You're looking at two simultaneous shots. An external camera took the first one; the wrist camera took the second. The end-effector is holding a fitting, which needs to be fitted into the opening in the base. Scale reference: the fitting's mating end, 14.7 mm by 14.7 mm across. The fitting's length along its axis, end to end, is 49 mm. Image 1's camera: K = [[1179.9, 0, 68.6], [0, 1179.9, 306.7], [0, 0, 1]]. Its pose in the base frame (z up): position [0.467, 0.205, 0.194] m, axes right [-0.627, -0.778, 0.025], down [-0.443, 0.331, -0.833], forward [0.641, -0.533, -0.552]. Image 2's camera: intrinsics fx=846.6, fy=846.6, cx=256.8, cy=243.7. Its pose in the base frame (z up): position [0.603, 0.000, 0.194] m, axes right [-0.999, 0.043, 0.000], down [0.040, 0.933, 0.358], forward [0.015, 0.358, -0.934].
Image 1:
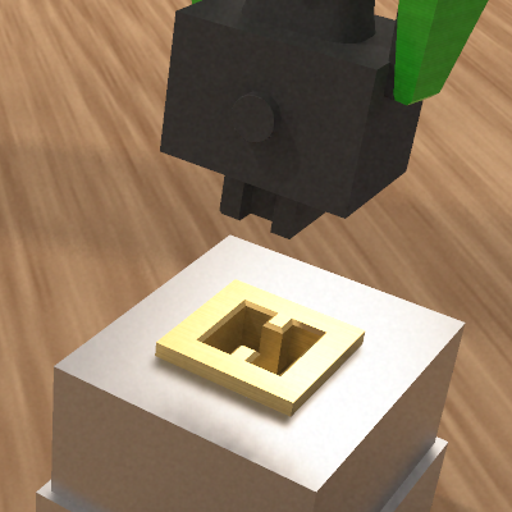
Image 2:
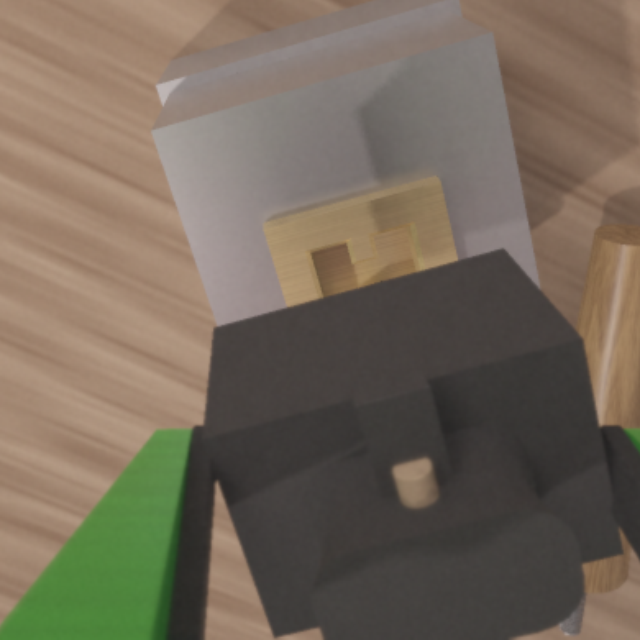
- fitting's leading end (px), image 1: (273, 213)
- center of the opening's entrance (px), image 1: (262, 336)
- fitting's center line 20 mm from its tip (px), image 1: (291, 111)
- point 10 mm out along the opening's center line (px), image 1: (268, 292)
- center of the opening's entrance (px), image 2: (372, 286)
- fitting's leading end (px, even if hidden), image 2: (369, 340)
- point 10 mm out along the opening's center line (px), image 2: (380, 312)
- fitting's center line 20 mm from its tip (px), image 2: (392, 414)
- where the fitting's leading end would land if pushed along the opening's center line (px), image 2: (351, 271)
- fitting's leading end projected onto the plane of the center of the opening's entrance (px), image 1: (258, 323)
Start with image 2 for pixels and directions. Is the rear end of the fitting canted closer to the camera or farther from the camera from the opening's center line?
closer
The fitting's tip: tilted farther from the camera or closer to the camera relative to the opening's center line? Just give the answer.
farther
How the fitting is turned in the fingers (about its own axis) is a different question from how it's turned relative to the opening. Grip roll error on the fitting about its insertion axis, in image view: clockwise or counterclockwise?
counterclockwise
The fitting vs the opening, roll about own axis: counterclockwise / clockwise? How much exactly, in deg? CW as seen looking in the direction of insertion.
0.3° counterclockwise
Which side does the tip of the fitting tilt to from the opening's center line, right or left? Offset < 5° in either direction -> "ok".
ok
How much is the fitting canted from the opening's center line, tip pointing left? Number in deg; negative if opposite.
1.1
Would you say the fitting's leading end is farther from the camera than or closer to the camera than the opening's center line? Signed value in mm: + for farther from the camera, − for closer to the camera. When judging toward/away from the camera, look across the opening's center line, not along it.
-4
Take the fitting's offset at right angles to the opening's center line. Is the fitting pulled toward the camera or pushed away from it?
pulled
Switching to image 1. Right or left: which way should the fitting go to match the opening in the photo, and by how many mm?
Right, 1 mm
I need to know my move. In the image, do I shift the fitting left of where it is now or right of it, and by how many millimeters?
Right of it, 1 mm
